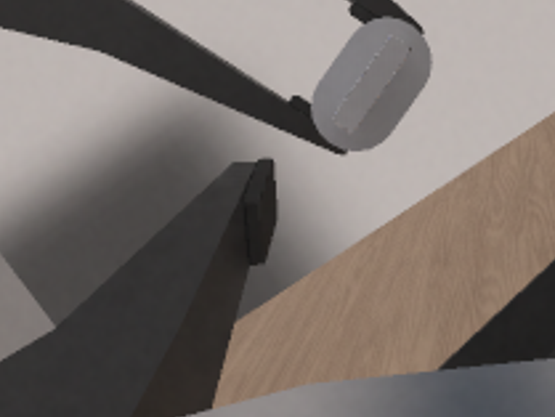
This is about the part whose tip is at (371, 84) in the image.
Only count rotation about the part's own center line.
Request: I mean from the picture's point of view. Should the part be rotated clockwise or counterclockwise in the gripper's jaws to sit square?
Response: counterclockwise
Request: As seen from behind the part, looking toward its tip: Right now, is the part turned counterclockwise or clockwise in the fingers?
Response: counterclockwise
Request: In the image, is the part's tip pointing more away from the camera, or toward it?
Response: toward
